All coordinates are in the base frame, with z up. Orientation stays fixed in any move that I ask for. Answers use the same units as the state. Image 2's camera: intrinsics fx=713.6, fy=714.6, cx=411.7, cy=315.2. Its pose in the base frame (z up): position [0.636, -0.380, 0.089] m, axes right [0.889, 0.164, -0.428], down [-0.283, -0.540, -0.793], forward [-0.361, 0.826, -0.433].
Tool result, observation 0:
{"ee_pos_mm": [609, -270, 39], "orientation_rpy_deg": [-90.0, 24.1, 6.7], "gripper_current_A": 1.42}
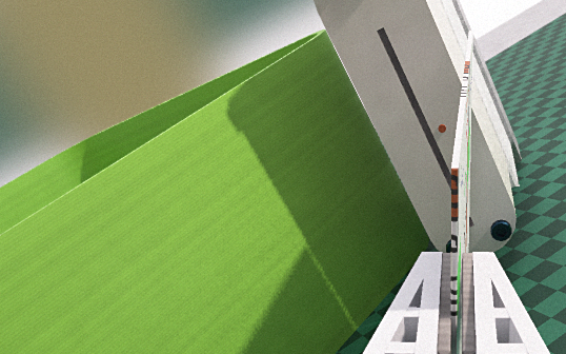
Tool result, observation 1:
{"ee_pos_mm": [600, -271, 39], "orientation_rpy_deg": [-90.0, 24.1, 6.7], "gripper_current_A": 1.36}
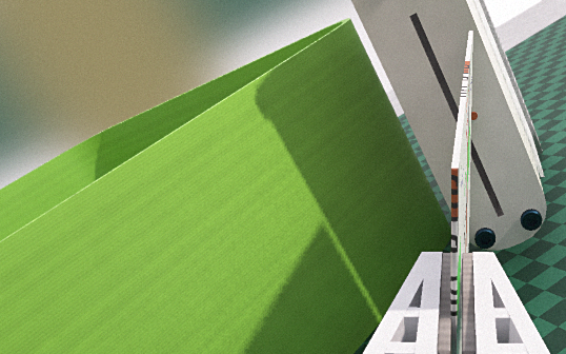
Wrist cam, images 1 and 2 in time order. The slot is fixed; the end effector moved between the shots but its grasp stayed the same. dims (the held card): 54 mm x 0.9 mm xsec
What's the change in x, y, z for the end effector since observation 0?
[-9, -1, 0]
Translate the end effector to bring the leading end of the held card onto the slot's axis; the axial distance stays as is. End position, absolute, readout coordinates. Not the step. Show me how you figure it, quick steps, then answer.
Now at [600, -271, 39]
Move by [0, 0, 6]
x: 600 + 0 = 600
y: -271 + 0 = -271
z: 39 + 6 = 45
=> [600, -271, 45]
